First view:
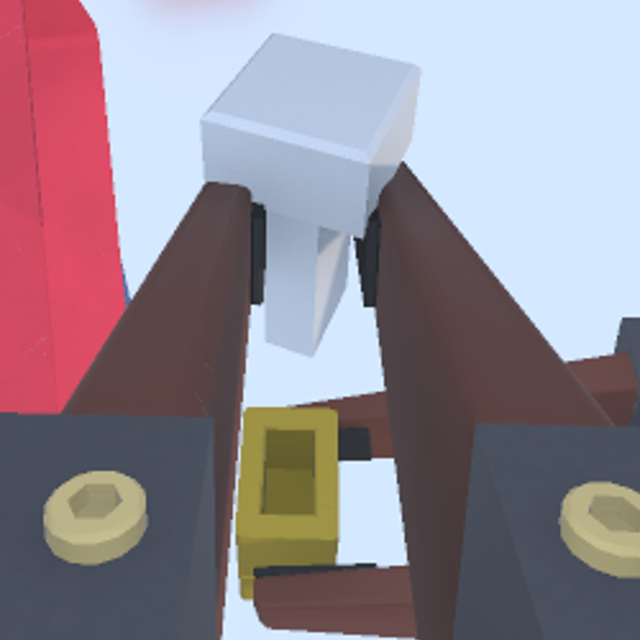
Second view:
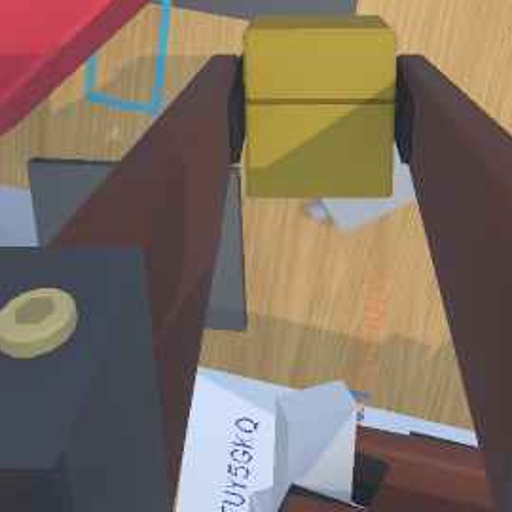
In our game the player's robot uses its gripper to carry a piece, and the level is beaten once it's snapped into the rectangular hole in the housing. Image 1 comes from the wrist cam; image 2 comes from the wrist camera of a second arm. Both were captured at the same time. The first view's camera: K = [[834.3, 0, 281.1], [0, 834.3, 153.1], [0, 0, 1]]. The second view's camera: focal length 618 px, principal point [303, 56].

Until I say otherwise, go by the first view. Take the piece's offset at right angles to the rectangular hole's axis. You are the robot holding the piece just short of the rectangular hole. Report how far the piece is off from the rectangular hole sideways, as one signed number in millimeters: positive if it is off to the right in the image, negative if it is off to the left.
+2.5 mm
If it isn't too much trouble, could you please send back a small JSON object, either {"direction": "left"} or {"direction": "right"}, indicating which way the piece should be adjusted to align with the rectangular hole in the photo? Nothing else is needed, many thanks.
{"direction": "left"}
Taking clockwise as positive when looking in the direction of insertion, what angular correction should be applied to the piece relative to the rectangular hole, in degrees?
-21°
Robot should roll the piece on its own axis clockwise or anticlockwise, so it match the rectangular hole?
anticlockwise
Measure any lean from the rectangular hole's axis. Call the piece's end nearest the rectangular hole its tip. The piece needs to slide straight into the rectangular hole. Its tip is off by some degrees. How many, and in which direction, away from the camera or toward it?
3 degrees, toward the camera.
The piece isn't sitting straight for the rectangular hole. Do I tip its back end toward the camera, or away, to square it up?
Toward
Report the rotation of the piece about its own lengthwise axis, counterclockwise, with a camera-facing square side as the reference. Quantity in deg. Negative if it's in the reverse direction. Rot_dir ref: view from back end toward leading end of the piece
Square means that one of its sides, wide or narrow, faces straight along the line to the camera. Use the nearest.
-20
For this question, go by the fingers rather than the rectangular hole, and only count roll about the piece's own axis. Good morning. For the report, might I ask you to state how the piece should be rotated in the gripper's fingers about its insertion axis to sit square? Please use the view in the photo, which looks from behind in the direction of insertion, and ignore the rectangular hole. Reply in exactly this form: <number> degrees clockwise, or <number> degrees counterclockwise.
22 degrees counterclockwise
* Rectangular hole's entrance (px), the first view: [289, 468]
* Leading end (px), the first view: [307, 313]
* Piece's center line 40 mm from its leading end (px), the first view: [314, 120]
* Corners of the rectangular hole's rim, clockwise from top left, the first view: [265, 427], [314, 429], [314, 513], [261, 511]
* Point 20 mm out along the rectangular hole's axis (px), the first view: [290, 417]
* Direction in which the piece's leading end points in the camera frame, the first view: [-0.01, 0.78, 0.63]
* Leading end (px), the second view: [316, 400]
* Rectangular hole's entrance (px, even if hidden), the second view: [318, 177]
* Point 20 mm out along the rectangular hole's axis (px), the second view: [317, 264]
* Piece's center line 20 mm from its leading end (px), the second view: [312, 476]
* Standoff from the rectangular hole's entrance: 51.8 mm
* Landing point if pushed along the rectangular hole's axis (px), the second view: [317, 181]
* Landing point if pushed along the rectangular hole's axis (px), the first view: [301, 468]
